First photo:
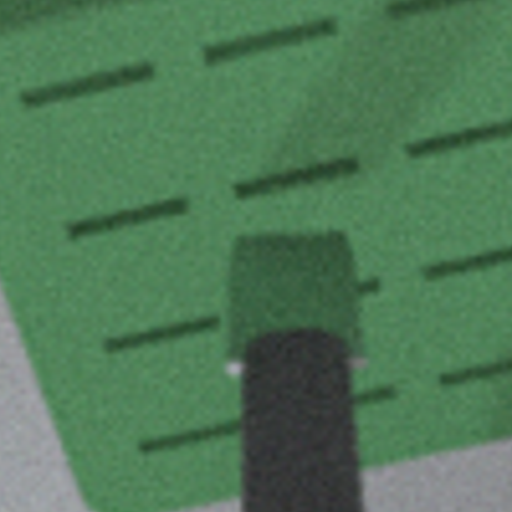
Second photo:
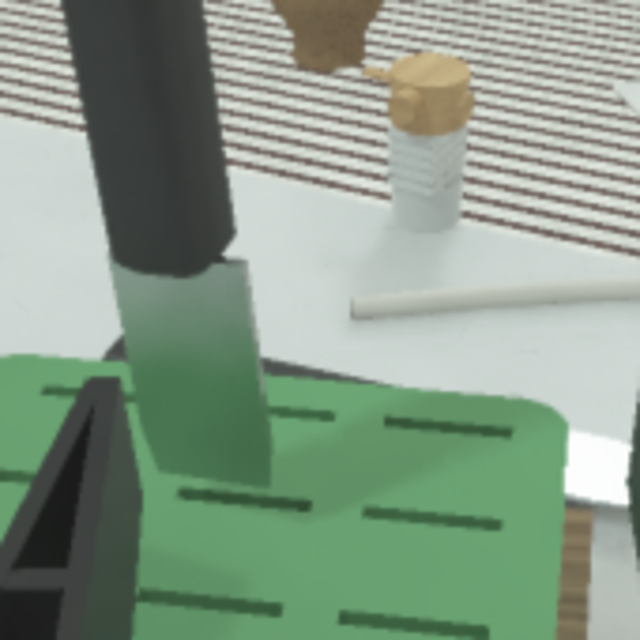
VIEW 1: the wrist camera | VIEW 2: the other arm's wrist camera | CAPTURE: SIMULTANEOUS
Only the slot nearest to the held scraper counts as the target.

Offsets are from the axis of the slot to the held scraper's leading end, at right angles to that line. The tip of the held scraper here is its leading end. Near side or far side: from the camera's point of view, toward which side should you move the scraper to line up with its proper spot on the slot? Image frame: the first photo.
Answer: Near side

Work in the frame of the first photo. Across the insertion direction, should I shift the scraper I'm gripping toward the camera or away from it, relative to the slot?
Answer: I should shift it toward the camera.

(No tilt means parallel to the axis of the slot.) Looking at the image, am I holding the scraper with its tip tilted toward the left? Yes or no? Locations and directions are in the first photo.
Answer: No

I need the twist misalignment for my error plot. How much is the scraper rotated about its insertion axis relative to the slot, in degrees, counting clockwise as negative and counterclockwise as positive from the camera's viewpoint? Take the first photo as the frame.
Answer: -9.7°

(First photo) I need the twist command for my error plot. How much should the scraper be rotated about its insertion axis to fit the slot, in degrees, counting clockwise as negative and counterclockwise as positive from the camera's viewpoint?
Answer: 9.7°

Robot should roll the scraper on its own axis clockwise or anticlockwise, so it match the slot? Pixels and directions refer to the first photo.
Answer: anticlockwise

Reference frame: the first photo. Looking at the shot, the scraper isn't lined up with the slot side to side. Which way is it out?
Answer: Left

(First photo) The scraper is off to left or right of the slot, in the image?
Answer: Left

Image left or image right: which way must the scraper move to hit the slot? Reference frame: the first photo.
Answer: Image right
